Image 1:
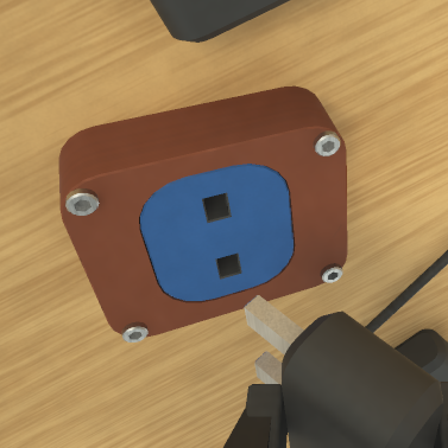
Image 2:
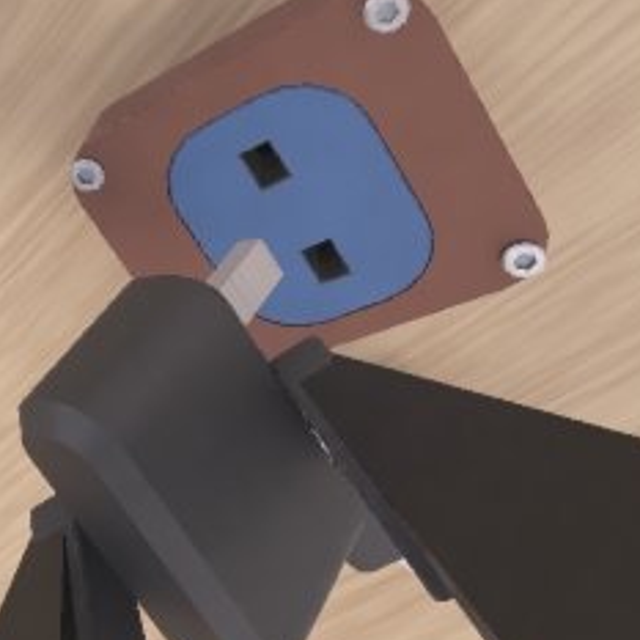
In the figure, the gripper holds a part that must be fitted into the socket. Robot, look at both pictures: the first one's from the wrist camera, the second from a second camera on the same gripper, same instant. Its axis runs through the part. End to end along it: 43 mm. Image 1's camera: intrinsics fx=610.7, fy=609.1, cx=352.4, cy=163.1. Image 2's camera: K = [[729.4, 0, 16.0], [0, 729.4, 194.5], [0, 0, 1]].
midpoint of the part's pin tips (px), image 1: [256, 337]
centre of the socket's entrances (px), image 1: [223, 238]
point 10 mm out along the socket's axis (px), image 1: [231, 267]
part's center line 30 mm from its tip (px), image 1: [362, 424]
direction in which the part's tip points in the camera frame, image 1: [-0.77, -0.44, 0.46]
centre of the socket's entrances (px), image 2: [295, 214]
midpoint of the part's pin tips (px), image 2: [300, 316]
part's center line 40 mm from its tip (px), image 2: [147, 542]
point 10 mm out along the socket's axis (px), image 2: [298, 242]
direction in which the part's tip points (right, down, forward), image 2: [0.64, -0.56, 0.52]
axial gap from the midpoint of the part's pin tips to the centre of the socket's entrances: 31.4 mm
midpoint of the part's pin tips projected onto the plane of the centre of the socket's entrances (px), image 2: [292, 216]
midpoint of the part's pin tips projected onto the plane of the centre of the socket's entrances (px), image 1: [225, 237]
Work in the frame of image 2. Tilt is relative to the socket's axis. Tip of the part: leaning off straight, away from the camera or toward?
Toward
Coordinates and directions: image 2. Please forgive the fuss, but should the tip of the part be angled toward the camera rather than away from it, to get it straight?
No
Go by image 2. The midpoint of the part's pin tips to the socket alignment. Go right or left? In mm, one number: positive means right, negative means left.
0.6
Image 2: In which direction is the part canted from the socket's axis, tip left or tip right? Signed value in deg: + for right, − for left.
27
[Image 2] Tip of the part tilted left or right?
Right
